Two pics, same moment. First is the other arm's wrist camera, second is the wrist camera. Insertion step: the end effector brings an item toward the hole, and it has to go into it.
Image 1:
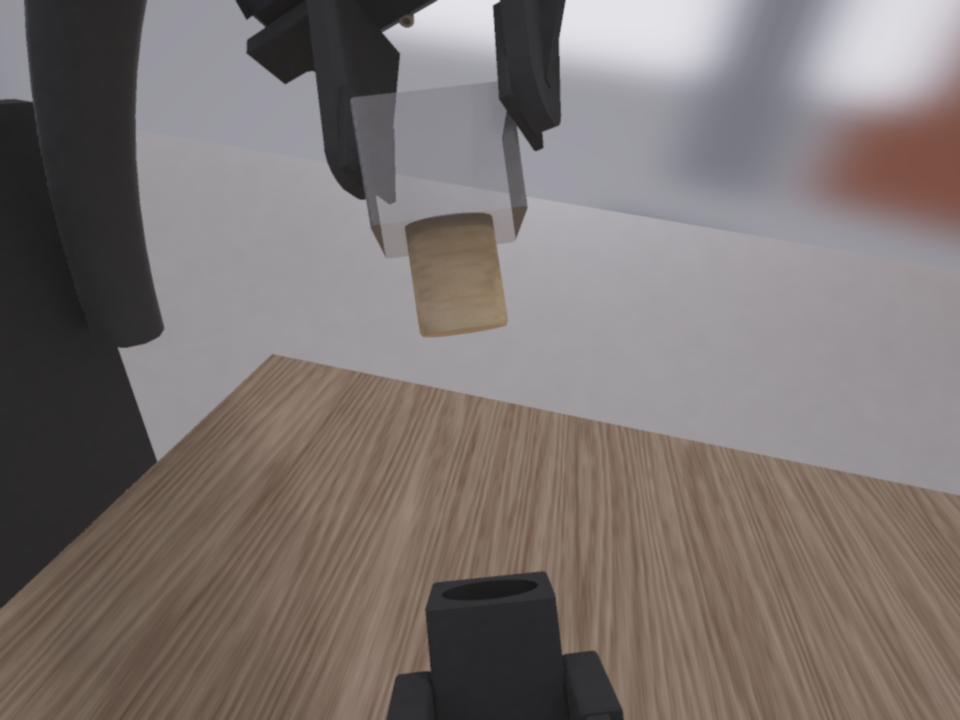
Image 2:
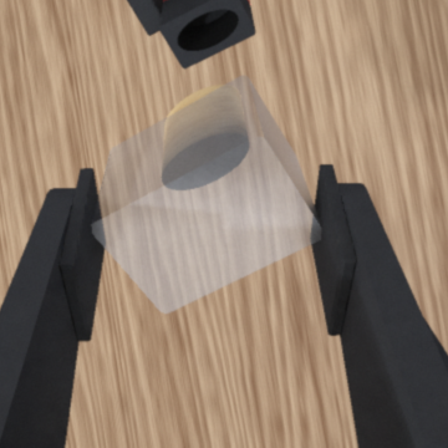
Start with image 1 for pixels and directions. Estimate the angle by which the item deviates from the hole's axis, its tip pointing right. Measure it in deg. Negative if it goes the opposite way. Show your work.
Tip at [464, 331]
50 mm back along its center line: [434, 124]
If it were straight, that would be at [444, 128]
The difference has a component of 9.7 px left
At about 4.16 px/mm, that's 9.7 / 4.16 = 2.3 mm
Its rear end leans asin(2.3 / 50) = 3° that way, so its tip points right
=> 3
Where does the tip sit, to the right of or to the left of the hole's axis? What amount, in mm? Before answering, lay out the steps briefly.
Tip at [464, 331], hole at [489, 589]
Gap along the axis ≈ 59.1 mm
Pushed straight in, it lands at [491, 595]
Its miss has a component of 1.4 px right
Scale that way ≈ 4.48 px/mm
Offset = 1.4 / 4.48 = 0.3 mm
=> Right, 0.3 mm
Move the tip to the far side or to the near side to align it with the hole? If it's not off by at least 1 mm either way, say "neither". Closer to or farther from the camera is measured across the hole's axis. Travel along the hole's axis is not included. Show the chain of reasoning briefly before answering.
Image 1: tip at [464, 331], hole at [489, 589]
Image 2: tip at [202, 109], hole at [207, 30]
Let g be the gap along the axis, d the offset away from image 1's camera, and s the offset to the right in image 1
s ≈ 0.3 mm
In image 1 it looks 54.6 mm out along the axis: 0.94 g + 0.33 d = 54.6
In image 2 it looks 19.0 mm out along the axis: 0.37 g + 0.82 d + 0.43 s = 19.0
Solving: g = 59.4 mm, d = -3.8 mm
=> Far side
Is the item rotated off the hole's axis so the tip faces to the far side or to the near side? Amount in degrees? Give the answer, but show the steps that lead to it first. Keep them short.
If it were straight, the item would be seen about 100° from end-on
It's seen about 98° from end-on
Its rear end leans 100 - 98 = 2° to the near side, so its tip points to the far side
=> Far side, 2 deg
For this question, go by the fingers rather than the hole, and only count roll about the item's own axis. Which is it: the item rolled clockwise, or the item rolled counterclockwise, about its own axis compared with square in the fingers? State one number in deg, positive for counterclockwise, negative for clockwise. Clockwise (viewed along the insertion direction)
30
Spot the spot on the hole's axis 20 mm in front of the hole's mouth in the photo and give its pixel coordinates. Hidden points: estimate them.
[480, 499]
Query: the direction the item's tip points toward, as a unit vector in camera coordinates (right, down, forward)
[0.15, 0.99, -0.06]
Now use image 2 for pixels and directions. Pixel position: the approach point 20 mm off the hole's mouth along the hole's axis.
[208, 55]
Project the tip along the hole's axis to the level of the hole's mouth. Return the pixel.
[201, 22]
